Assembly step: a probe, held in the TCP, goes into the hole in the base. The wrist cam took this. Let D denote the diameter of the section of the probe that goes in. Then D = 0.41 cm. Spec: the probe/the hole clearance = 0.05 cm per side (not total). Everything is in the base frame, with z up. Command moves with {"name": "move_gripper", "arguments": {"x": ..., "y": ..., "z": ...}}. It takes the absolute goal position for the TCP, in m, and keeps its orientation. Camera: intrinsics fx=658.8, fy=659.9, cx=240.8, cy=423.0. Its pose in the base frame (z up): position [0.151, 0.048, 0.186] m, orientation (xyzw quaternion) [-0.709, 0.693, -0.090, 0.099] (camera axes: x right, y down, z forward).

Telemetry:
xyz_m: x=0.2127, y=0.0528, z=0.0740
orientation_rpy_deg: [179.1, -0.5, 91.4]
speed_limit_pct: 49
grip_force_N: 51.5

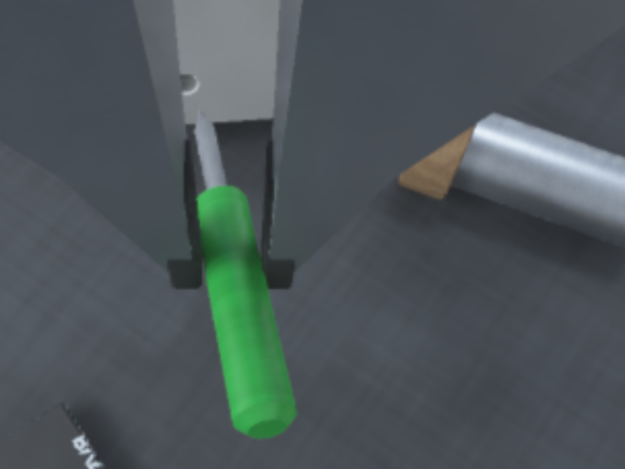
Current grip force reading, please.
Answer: 51.5 N
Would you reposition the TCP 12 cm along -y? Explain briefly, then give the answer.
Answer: Now at x=0.2127, y=0.0528, z=0.0740
Move by x=0.0000, y=-0.1200, z=0.0000
x: 0.2127 + 0.0000 = 0.2127
y: 0.0528 - 0.1200 = -0.0672
z: 0.0740 + 0.0000 = 0.0740
Answer: {"name": "move_gripper", "arguments": {"x": 0.2127, "y": -0.0672, "z": 0.0740}}
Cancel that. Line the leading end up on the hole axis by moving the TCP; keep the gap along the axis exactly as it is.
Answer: {"name": "move_gripper", "arguments": {"x": 0.2124, "y": 0.0556, "z": 0.0751}}
